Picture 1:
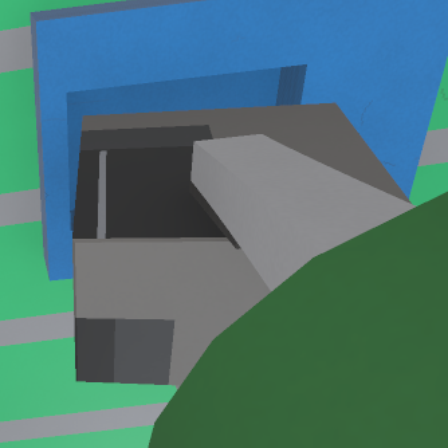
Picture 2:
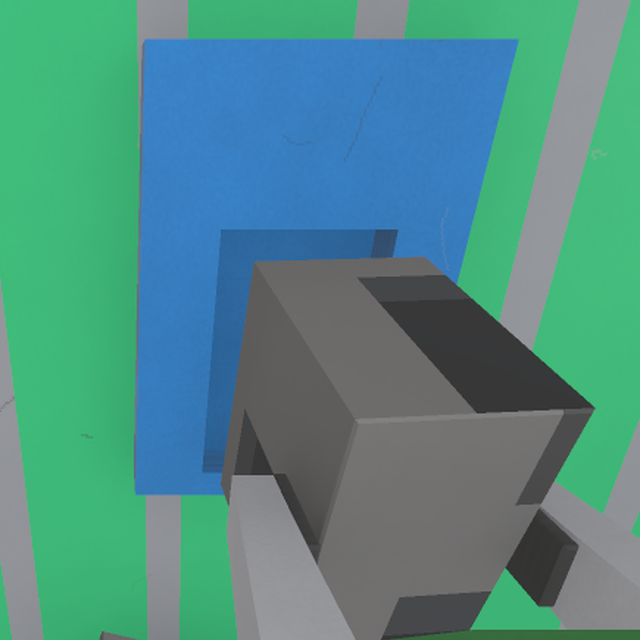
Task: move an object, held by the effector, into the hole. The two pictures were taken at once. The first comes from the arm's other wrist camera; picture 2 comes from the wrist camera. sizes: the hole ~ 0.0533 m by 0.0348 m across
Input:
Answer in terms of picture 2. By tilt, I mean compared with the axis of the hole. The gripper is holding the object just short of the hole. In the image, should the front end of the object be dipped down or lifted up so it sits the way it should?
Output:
down
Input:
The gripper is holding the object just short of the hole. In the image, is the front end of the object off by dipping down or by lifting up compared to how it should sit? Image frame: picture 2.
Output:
up
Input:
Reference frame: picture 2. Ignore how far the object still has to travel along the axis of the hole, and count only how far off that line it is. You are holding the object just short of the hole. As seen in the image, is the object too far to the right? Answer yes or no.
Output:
Yes
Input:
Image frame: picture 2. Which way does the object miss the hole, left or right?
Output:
right
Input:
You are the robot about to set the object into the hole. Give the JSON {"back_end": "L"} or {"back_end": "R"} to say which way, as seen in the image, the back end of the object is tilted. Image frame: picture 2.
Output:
{"back_end": "R"}
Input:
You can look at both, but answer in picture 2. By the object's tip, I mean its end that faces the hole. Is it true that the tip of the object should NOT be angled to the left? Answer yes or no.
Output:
yes
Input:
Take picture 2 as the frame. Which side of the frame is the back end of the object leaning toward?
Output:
Right
